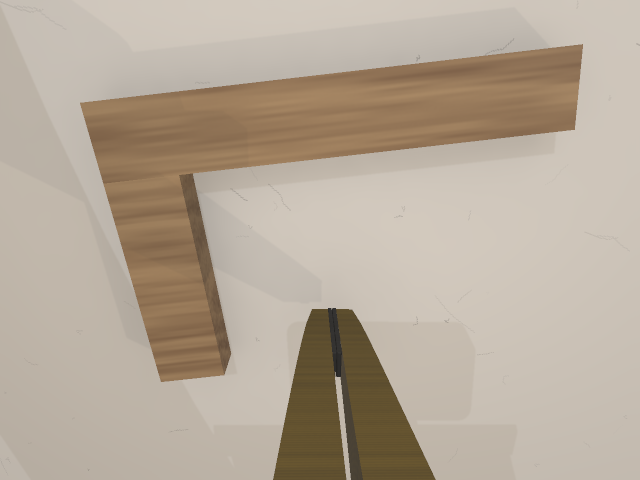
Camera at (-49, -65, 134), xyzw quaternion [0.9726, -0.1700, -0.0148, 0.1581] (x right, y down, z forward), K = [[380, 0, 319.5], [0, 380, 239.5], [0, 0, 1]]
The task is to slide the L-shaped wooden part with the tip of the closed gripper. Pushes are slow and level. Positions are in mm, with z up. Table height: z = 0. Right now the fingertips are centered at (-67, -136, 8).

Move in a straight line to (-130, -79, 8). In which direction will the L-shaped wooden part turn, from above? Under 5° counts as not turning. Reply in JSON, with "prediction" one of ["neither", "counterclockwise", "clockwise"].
{"prediction": "clockwise"}
